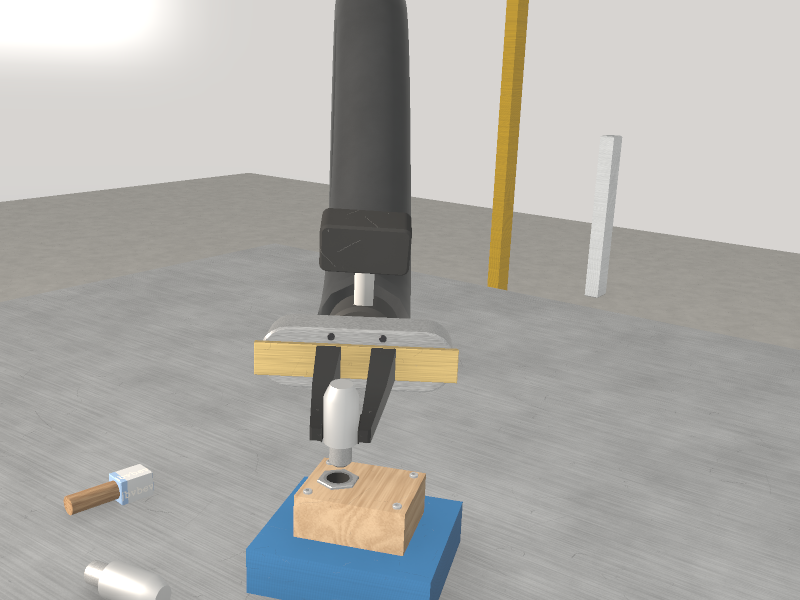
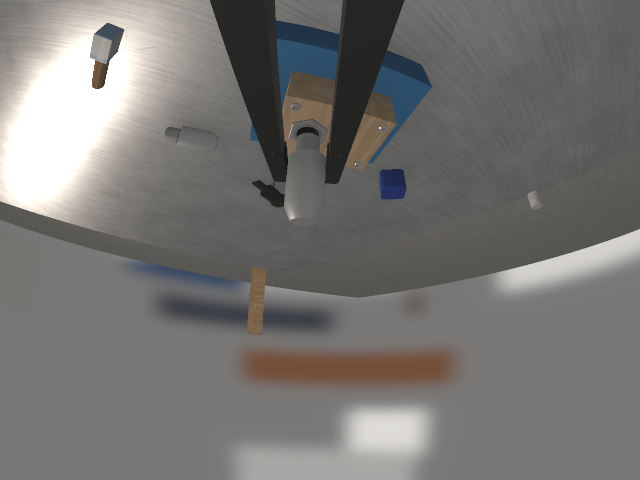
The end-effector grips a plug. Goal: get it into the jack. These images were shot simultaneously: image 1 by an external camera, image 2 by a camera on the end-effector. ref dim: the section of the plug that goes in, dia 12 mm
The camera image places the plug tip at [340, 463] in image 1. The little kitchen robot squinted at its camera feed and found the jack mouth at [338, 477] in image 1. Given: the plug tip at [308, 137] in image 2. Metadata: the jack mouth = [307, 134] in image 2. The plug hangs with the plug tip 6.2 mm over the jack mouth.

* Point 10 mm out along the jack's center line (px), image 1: [338, 460]
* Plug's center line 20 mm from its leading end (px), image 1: [340, 430]
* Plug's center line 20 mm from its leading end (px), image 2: [306, 169]
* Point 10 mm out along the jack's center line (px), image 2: [306, 148]
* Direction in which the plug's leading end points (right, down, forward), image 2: [0.03, -0.96, 0.26]
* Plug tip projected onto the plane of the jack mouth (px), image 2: [309, 129]
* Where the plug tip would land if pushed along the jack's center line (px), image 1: [340, 474]
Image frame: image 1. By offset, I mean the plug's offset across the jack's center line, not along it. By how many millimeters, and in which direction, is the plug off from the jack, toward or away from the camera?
4.2 mm away from the camera
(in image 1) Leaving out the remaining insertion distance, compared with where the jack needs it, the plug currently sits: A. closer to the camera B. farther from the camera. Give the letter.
B
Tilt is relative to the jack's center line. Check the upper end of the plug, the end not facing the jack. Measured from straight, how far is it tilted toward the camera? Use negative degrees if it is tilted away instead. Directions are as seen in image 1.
4.8°
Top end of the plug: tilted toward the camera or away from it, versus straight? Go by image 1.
Toward
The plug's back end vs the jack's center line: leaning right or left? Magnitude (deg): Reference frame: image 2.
0.3° right
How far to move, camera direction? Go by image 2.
4.3 mm away from the camera.
